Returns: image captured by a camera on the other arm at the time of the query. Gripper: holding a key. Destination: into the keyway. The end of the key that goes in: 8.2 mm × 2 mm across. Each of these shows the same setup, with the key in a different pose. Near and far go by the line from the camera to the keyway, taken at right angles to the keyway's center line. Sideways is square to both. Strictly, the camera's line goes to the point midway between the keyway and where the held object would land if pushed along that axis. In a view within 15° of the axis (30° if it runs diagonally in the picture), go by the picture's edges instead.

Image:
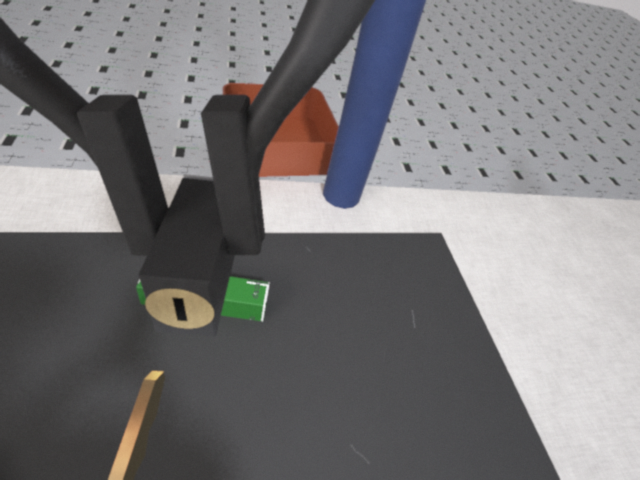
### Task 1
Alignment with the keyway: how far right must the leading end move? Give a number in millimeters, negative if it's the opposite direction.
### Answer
0.0

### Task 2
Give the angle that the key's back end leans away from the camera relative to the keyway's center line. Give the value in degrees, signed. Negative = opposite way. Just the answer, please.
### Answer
0.0

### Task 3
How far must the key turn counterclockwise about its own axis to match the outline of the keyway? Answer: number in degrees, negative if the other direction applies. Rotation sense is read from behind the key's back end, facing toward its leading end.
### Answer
0.0
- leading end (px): (158, 374)
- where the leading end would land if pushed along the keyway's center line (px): (180, 309)

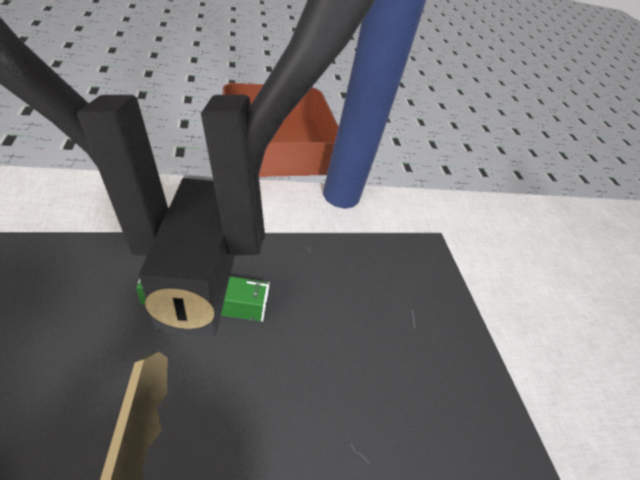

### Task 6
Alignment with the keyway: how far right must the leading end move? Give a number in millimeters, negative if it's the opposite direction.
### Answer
+1.1

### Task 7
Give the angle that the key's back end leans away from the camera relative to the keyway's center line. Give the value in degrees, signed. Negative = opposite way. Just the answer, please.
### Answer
-2.6

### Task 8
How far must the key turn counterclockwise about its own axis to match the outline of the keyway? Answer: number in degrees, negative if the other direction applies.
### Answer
-31.1
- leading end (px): (158, 356)
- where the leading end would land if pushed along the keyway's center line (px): (176, 305)

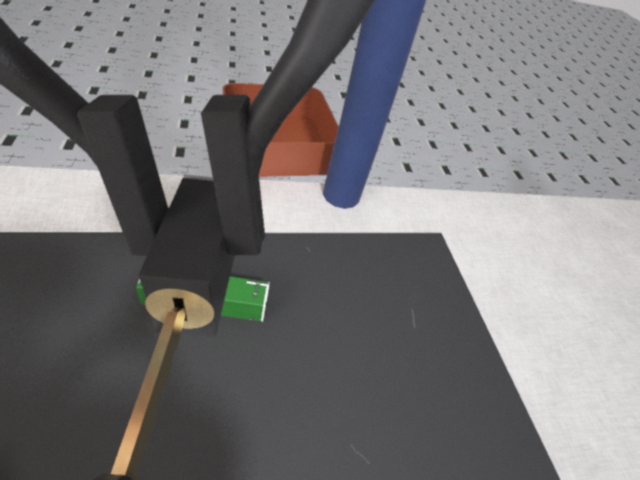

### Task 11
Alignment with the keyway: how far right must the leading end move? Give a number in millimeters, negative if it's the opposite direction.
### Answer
0.0

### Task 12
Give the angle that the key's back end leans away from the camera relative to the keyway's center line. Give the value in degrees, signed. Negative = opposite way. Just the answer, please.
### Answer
0.0

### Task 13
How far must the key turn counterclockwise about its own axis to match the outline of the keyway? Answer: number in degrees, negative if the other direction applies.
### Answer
0.0
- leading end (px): (179, 311)
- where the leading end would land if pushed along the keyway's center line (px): (180, 309)

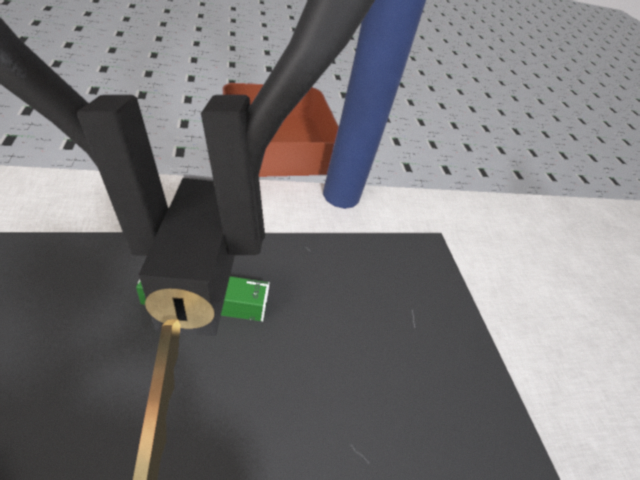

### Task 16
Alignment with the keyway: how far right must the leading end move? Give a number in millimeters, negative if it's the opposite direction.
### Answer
+0.3

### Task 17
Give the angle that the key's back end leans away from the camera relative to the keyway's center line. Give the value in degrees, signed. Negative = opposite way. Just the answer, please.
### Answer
0.0

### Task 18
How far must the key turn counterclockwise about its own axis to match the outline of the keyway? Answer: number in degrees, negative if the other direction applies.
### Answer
-4.6
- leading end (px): (174, 322)
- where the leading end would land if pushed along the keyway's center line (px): (177, 313)

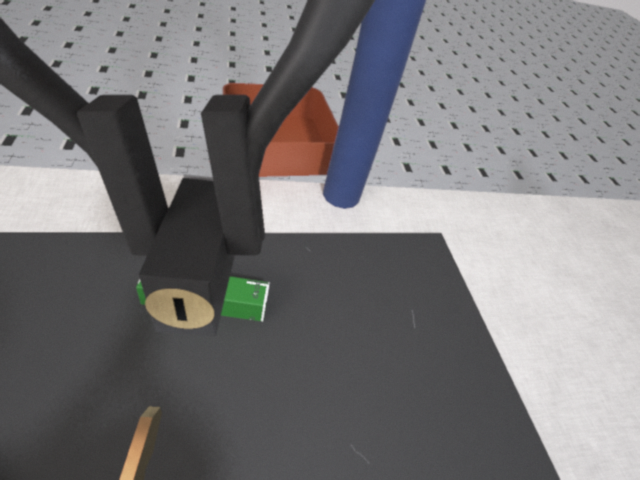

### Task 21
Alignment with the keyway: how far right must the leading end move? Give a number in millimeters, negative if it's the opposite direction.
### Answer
-1.3

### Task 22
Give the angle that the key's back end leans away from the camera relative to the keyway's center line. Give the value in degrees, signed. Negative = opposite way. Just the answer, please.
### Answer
-0.9

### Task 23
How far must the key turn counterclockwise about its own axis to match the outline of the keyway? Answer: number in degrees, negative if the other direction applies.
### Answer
+0.2
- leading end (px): (155, 409)
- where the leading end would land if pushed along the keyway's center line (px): (182, 322)

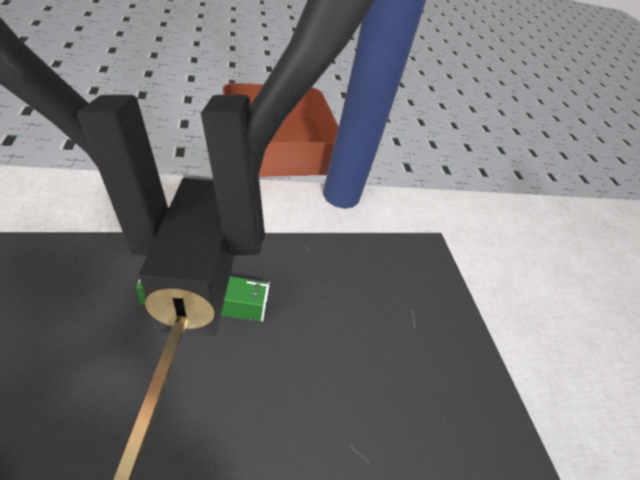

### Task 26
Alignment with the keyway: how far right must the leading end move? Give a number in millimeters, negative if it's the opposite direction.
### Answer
-1.1

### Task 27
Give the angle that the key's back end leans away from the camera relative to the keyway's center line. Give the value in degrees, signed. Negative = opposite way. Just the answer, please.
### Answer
+2.9

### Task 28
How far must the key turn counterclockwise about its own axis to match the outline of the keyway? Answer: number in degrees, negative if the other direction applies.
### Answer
+12.2
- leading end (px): (182, 319)
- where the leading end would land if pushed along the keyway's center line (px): (184, 313)

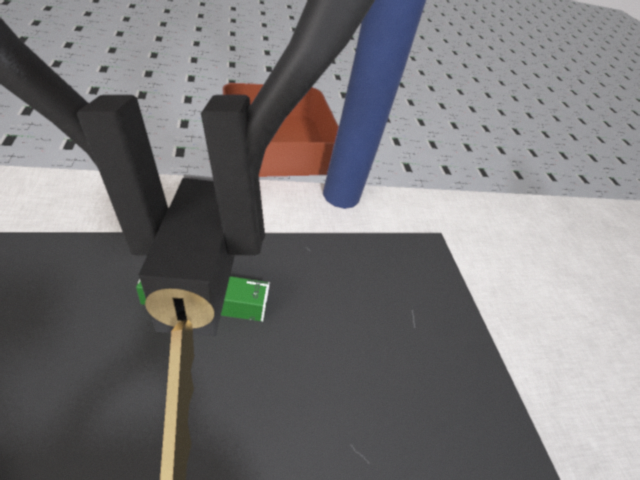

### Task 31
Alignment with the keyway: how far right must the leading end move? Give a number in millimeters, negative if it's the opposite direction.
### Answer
-1.8

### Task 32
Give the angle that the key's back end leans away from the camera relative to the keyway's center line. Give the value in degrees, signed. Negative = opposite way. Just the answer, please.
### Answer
+9.8

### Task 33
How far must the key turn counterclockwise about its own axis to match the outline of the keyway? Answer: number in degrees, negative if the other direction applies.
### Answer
-12.8
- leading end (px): (185, 322)
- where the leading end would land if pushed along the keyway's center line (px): (189, 309)

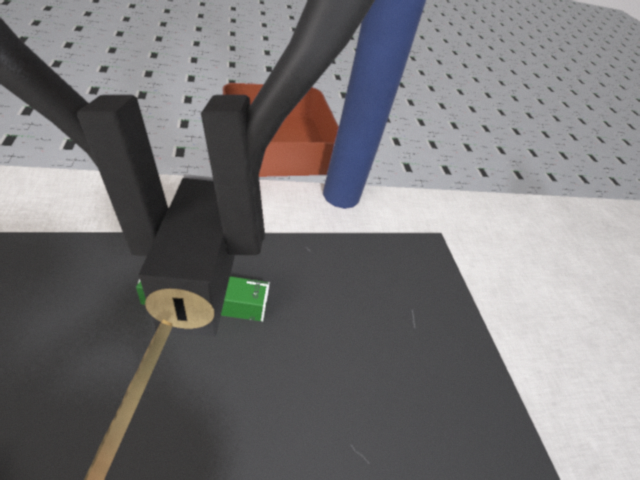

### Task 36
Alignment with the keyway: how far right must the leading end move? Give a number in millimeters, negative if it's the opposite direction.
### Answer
+1.8

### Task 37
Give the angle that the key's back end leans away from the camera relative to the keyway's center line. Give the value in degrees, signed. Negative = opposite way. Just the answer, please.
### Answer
-7.0

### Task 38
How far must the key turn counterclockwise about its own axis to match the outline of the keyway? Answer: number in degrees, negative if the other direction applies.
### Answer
+25.3
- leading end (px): (165, 324)
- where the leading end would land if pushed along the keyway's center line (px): (173, 302)
